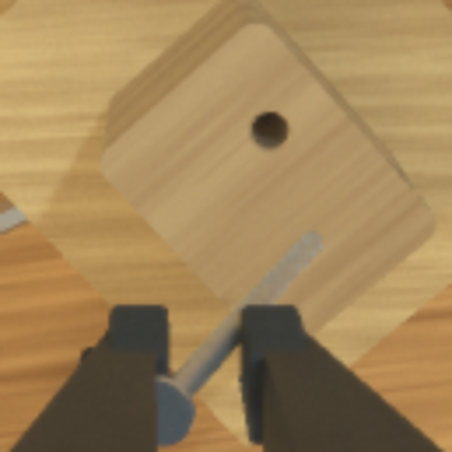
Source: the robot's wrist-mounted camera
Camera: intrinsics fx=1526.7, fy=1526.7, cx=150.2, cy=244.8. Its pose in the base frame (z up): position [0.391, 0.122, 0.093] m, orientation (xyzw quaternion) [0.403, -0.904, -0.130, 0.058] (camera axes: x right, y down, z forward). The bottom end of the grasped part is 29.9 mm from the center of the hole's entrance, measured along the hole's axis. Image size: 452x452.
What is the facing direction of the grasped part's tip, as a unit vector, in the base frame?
[-0.22, -0.24, -0.94]
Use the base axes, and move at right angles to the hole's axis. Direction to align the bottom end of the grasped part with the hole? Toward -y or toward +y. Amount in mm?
1.6 mm -y
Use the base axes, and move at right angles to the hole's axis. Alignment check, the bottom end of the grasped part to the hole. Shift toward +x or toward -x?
+x
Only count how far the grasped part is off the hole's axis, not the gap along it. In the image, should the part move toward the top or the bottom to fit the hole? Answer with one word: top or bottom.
top
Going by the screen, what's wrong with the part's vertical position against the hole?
It's low
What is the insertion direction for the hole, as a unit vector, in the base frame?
[0.00, 0.00, -1.00]
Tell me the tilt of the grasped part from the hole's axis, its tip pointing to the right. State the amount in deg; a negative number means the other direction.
19
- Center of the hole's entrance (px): (270, 131)
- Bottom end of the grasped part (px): (319, 234)
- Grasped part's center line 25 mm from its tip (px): (268, 291)
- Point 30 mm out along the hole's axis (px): (288, 181)
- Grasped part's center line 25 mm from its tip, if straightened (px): (343, 295)
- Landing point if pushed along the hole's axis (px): (297, 177)
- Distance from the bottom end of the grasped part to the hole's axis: 8.1 mm
